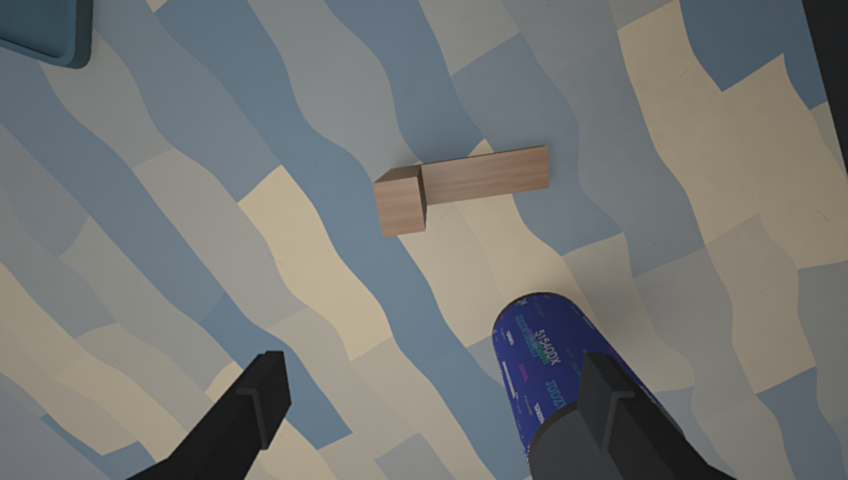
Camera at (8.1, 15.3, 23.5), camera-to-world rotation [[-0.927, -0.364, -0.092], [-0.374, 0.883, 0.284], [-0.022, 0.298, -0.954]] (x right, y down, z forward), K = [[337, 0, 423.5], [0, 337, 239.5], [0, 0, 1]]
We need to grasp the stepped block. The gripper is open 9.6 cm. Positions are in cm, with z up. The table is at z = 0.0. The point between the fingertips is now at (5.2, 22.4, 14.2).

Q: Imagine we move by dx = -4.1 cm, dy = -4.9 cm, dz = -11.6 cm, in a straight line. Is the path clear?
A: No

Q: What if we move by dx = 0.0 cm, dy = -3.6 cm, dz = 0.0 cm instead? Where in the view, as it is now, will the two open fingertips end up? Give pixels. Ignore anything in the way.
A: (319, 285) and (641, 285)

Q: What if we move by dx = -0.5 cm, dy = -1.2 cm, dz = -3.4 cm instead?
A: (340, 304) and (570, 305)

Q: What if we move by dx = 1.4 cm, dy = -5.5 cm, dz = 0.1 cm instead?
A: (289, 214) and (637, 212)
